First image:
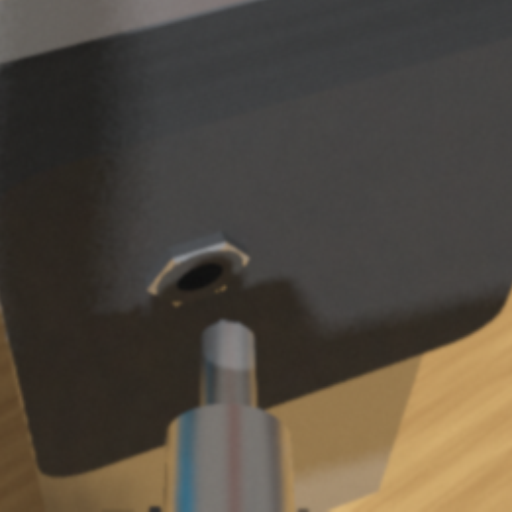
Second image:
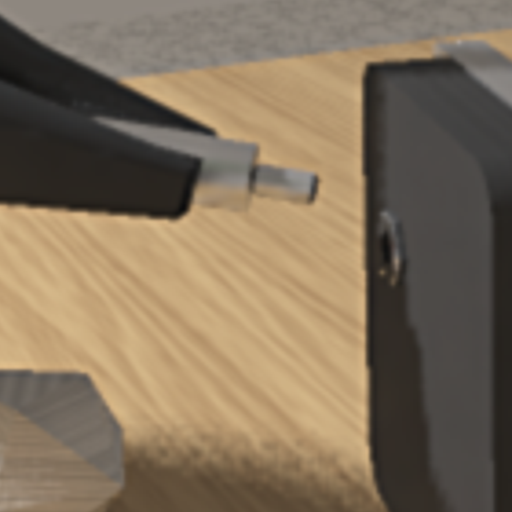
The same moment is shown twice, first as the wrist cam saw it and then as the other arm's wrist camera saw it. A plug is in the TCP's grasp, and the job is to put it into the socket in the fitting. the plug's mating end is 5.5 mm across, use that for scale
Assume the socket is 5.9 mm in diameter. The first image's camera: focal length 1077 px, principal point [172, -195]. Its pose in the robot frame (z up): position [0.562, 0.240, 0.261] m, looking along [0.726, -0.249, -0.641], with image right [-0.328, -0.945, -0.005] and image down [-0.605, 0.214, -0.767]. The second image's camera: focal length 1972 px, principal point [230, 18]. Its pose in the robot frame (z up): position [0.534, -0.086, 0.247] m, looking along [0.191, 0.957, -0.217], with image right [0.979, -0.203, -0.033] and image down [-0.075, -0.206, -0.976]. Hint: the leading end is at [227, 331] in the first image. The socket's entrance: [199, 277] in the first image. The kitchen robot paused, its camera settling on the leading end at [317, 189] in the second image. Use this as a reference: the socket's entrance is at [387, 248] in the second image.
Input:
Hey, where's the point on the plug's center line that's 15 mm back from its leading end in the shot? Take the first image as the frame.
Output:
[228, 484]

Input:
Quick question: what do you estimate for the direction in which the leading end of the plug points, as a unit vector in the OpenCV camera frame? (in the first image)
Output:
[0.03, -0.51, 0.86]

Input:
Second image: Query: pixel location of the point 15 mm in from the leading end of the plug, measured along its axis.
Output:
[228, 174]

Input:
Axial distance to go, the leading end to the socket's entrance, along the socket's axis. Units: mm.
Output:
11.5 mm

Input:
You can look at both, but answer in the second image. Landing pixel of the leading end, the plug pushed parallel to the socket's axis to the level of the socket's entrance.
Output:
[384, 183]

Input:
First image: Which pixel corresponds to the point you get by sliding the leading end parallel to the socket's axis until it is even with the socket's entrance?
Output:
[191, 231]

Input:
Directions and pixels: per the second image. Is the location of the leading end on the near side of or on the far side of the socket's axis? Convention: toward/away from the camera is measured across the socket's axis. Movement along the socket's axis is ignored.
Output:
near side

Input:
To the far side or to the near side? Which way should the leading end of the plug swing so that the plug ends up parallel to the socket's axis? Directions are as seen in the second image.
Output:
far side

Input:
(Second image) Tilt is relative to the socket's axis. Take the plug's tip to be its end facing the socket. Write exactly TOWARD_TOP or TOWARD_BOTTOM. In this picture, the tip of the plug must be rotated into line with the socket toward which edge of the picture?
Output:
TOWARD_TOP

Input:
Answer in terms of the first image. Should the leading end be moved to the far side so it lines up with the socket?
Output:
yes

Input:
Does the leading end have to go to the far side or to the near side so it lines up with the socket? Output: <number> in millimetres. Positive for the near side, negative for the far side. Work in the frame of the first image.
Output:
-11.0
